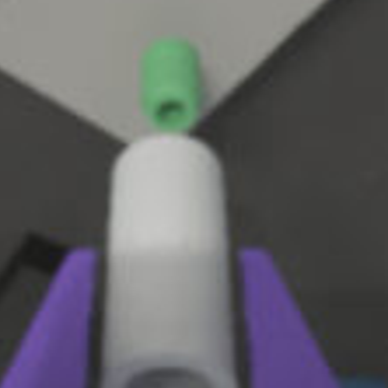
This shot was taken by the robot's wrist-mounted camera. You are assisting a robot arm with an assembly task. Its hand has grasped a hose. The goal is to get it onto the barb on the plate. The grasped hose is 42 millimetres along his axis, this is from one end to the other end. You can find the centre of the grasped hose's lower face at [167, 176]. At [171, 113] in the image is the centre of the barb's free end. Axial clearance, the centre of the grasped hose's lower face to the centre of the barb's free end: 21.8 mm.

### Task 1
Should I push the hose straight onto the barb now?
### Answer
No. Shift the hose 1 mm to the right and 4 mm further from the camera. Then guide it straight on.
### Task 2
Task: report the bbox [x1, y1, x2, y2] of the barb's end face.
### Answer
[146, 93, 196, 132]
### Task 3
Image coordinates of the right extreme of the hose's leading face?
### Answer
[221, 175]
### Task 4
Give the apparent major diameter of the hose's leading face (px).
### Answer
107 px
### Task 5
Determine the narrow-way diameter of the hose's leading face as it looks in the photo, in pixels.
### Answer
80 px
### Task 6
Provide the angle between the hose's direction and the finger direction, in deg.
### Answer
0°
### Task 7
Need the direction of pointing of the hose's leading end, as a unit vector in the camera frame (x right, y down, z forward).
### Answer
[-0.02, -0.68, 0.73]
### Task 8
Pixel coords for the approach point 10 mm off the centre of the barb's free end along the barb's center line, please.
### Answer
[171, 147]
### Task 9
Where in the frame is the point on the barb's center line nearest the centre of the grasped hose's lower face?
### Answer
[172, 192]
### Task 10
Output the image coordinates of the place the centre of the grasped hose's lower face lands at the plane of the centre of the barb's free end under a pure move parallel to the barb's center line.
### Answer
[167, 97]
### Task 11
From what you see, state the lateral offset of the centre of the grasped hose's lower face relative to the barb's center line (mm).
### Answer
4 mm
